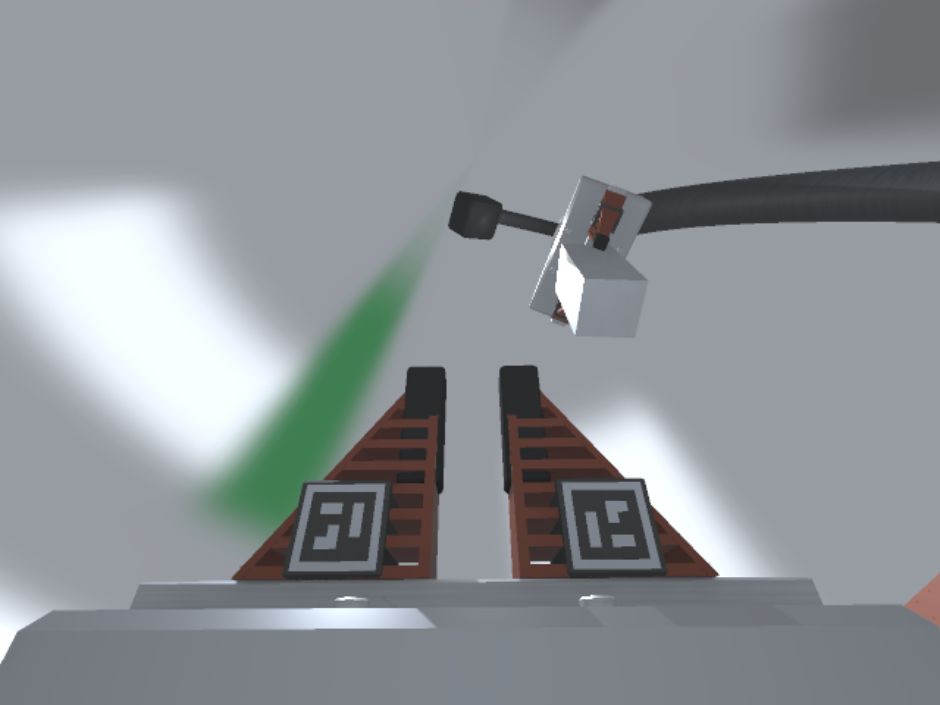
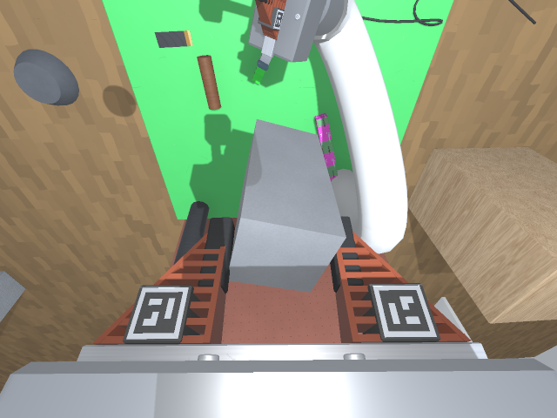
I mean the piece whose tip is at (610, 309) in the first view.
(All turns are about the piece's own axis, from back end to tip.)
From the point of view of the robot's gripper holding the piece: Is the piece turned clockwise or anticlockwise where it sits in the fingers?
Clockwise

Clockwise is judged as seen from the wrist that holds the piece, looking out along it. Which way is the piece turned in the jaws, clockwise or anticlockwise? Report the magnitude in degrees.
Clockwise, 15.6°

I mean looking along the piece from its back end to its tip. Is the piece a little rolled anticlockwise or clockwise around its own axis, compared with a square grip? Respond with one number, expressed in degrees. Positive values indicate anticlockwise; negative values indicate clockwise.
-15.6

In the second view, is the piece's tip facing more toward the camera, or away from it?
Away

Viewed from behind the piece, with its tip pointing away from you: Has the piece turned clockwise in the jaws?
Yes
